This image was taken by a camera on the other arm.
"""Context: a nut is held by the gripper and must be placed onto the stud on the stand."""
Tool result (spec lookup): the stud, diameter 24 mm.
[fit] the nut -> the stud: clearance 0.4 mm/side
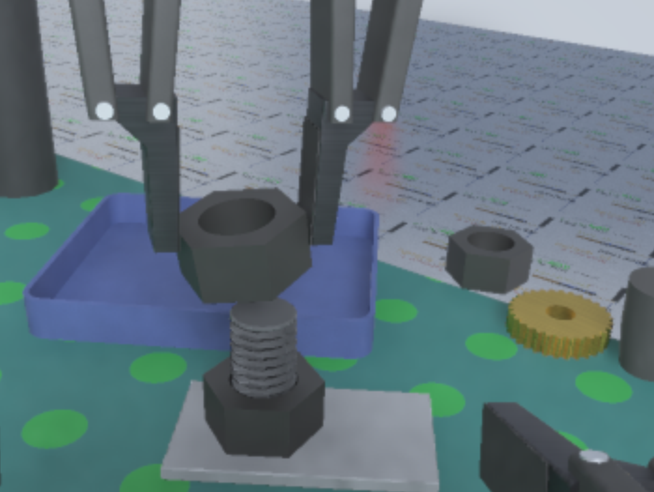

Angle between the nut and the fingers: 12 deg

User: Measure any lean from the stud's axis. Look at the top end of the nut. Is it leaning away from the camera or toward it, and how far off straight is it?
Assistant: Toward the camera, 5 degrees

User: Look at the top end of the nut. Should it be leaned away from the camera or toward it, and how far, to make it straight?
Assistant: Away from the camera, 5 degrees
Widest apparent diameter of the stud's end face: 63 px
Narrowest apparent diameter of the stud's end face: 31 px

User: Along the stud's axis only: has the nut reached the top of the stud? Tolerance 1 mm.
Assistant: No
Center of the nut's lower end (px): x=246, y=270
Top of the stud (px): x=263, y=310
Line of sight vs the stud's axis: 61 deg

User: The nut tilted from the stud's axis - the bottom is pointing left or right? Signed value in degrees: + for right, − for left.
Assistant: 8

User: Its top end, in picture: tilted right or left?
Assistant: left

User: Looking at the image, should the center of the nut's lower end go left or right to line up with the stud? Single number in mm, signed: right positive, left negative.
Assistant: 5.6
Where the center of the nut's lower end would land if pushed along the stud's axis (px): x=247, y=311
